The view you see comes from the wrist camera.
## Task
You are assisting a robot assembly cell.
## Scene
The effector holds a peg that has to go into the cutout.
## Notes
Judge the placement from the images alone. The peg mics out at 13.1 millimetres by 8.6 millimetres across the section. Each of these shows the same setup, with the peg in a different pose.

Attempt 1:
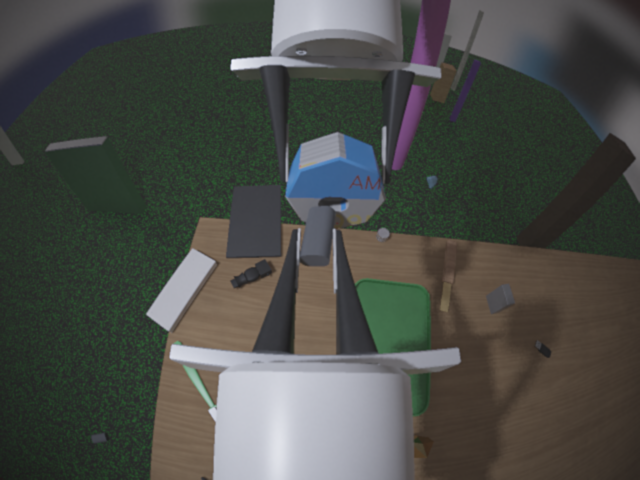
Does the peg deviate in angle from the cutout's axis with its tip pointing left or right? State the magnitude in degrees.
Right, 7.1 deg
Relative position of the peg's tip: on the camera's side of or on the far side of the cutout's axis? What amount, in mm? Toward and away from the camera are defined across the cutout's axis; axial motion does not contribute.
Far side, 3.4 mm
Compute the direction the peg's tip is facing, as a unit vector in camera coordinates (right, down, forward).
[0.13, -0.79, 0.60]

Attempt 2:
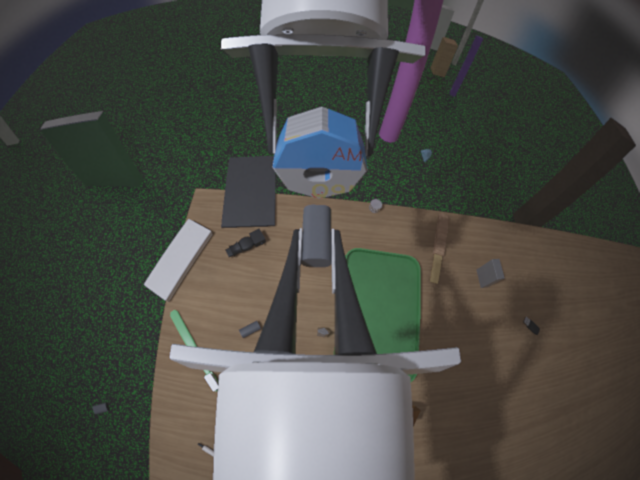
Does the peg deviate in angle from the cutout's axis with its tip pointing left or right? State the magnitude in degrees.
Right, 0.4 deg
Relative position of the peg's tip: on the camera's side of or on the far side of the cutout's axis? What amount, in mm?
Far side, 4.9 mm
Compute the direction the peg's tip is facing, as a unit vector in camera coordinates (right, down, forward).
[0.01, -0.86, 0.51]

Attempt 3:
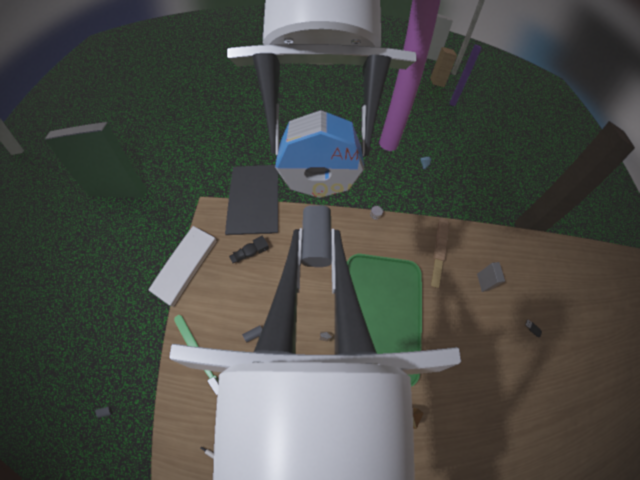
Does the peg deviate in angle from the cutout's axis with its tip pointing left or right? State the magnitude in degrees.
0.0 deg
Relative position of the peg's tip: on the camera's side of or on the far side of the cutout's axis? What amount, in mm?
0.0 mm
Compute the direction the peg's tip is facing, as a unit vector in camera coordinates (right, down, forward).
[0.01, -0.83, 0.55]

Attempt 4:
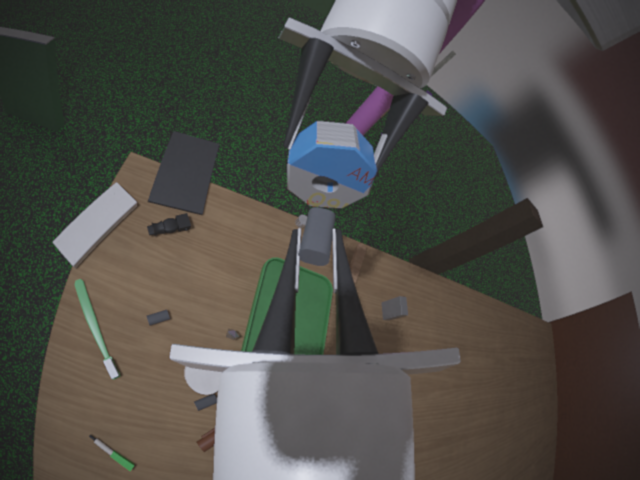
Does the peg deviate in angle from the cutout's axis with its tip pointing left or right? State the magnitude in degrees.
Right, 6.9 deg
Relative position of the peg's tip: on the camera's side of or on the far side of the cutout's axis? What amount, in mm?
Far side, 3.4 mm
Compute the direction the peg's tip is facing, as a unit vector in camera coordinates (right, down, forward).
[0.13, -0.69, 0.71]

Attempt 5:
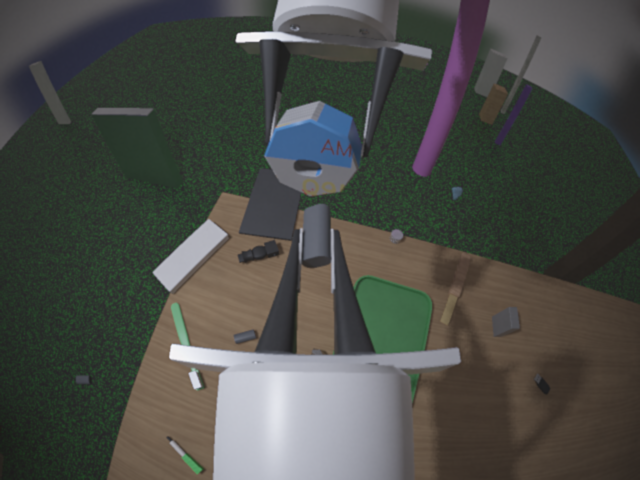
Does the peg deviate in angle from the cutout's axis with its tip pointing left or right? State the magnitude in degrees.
Left, 11.9 deg
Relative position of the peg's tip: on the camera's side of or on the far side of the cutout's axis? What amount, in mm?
Far side, 9.1 mm
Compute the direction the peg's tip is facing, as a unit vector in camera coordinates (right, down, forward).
[0.01, -0.83, 0.55]
